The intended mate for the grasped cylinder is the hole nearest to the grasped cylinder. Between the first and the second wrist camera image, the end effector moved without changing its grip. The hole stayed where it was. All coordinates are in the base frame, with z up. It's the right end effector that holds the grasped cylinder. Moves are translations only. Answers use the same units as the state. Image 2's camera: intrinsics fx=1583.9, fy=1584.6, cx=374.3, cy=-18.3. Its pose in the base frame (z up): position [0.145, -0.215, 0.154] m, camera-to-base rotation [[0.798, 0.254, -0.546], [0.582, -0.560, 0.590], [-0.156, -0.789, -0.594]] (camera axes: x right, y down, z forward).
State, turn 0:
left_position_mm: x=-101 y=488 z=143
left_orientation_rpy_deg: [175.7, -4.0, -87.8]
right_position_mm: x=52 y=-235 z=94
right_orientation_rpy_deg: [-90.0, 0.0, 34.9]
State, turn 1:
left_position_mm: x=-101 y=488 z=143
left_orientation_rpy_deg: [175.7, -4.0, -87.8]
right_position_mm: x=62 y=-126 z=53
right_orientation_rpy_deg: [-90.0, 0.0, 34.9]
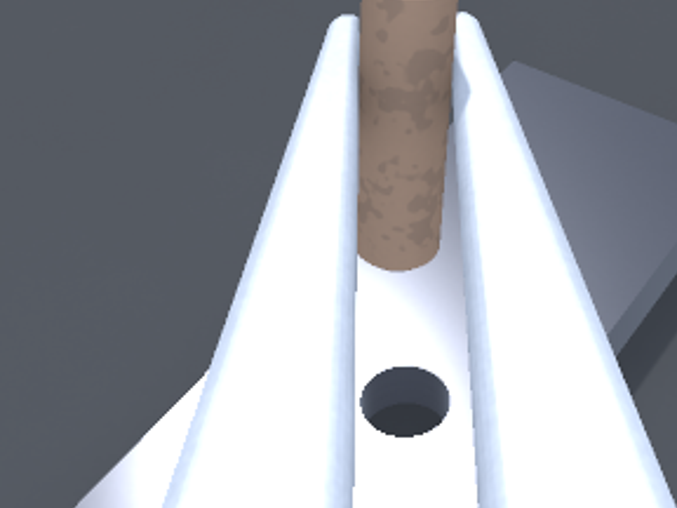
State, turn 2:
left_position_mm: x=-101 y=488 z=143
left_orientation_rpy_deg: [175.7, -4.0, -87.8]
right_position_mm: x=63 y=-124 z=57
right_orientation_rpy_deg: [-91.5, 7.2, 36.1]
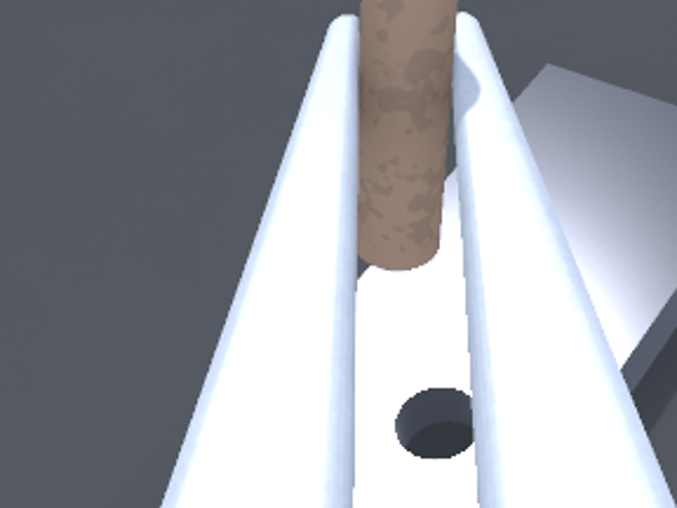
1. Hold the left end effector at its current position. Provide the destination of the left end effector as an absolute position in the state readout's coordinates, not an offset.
x=-101 y=488 z=143
